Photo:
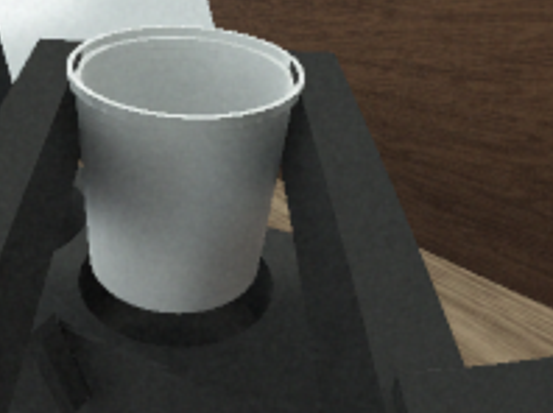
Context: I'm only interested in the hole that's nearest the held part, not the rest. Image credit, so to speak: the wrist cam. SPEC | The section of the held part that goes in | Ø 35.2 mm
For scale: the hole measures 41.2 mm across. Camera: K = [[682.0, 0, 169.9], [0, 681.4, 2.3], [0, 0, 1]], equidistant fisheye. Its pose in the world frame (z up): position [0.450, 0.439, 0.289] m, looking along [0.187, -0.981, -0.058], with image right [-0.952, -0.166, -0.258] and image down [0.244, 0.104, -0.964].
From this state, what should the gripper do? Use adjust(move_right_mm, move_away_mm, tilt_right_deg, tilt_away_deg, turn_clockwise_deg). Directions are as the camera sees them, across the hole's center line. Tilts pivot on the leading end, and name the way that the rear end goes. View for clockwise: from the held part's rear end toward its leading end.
adjust(0.6, -1.8, 0, 0, 0)
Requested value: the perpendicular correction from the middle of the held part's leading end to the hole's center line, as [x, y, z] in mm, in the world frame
[-0.7, 1.7, -0.6]
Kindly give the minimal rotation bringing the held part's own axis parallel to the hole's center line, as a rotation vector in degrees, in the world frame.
[0, 0, 0]
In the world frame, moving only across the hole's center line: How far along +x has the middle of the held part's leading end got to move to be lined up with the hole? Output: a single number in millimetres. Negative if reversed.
-0.7
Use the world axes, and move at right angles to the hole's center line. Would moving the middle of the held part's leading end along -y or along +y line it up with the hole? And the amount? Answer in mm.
+y, 1.7 mm
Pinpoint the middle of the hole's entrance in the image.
(176, 278)
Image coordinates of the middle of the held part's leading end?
(174, 256)
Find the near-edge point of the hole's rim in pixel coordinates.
(172, 347)
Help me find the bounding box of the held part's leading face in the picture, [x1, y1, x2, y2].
[90, 210, 257, 312]
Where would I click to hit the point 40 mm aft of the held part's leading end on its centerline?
(184, 84)
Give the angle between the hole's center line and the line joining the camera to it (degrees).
49.7°
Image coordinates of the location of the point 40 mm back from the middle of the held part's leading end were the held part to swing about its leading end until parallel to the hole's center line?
(183, 84)
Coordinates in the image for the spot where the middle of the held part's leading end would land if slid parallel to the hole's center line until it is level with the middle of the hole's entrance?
(173, 273)
